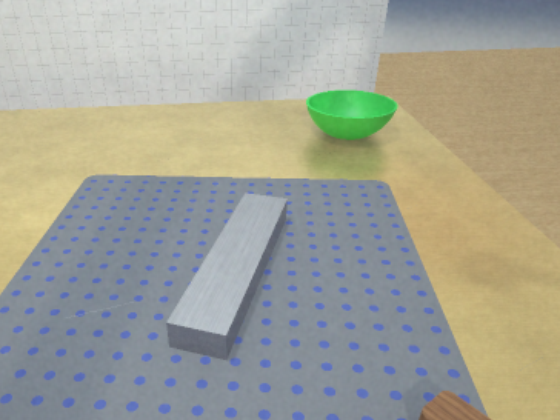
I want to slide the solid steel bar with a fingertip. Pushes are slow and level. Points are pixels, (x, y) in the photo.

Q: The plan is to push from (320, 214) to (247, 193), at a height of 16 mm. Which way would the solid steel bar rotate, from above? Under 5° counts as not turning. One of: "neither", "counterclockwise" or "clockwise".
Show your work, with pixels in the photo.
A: In the photo, it goes mostly left.
The center of mass is at (237, 261). Projected to the push's height, it's at (237, 255).
The push's line passes above the center of mass.
Pushing left, above the center of mass, turns it counterclockwise.
Answer: counterclockwise
